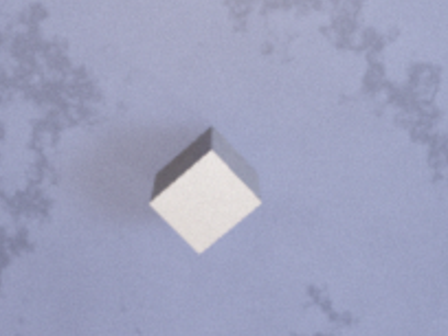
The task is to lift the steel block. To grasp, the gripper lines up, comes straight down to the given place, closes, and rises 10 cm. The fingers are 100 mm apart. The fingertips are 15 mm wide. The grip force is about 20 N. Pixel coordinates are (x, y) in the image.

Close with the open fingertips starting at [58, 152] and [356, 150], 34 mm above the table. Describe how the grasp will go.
The fingers miss it, and close on air.
